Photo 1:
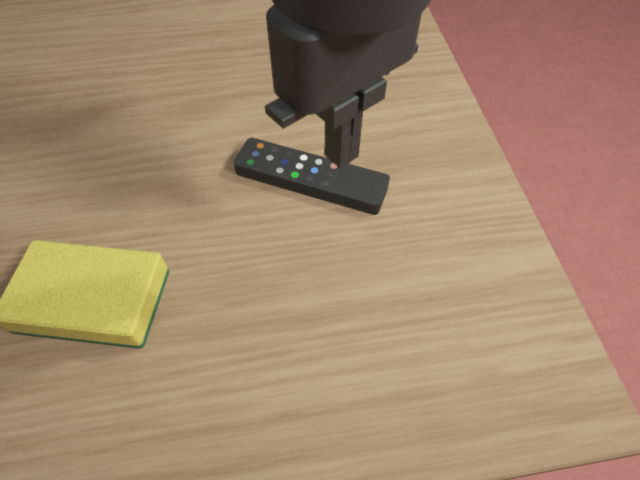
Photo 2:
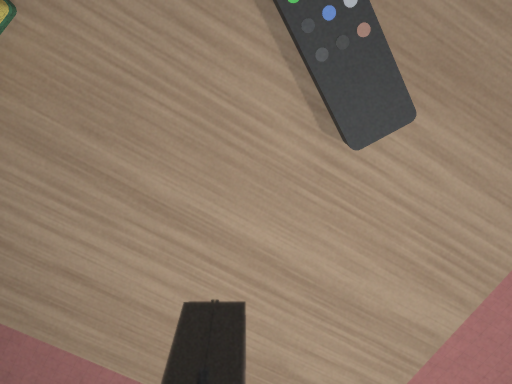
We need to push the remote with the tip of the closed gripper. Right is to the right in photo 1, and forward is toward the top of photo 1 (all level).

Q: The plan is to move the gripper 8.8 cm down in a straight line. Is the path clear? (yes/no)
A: yes
